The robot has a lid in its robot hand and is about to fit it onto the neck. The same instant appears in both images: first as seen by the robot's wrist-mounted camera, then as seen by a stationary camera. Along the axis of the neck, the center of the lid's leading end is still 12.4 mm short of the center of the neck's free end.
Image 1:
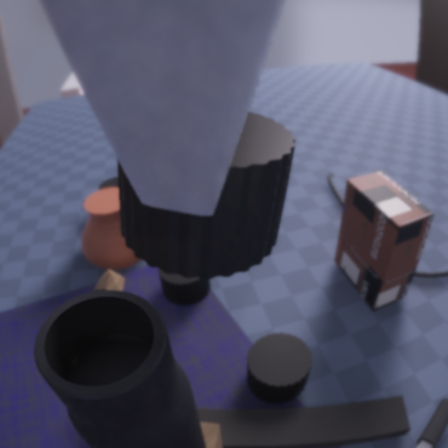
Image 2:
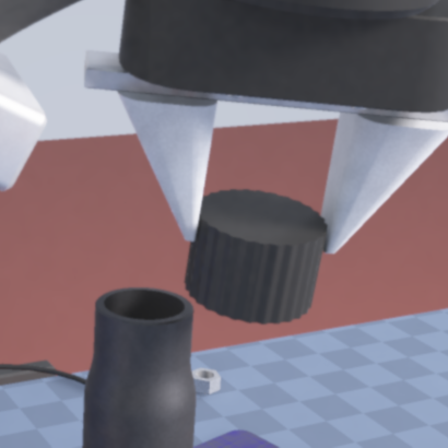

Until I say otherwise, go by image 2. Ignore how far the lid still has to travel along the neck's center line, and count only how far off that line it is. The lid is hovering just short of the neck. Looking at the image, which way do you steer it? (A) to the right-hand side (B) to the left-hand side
B
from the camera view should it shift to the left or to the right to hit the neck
to the left
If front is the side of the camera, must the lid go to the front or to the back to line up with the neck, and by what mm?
To the back, 14 mm.
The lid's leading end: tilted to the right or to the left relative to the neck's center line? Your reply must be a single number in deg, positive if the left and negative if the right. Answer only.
5
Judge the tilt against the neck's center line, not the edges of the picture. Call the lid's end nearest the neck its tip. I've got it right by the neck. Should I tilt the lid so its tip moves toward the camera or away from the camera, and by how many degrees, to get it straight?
Tip toward the camera, 7°
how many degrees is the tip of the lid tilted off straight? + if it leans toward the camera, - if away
-7°
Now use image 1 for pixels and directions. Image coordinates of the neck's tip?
[97, 337]
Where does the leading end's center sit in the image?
[199, 225]
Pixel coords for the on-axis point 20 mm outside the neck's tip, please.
[70, 277]
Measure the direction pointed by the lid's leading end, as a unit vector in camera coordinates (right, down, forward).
[-0.06, 0.91, 0.41]
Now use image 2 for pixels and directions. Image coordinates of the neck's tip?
[144, 304]
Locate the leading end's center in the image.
[247, 291]
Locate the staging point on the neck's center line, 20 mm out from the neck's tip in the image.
[147, 246]
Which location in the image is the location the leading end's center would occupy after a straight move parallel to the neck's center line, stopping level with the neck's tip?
[244, 328]
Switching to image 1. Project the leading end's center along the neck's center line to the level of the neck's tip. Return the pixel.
[203, 261]
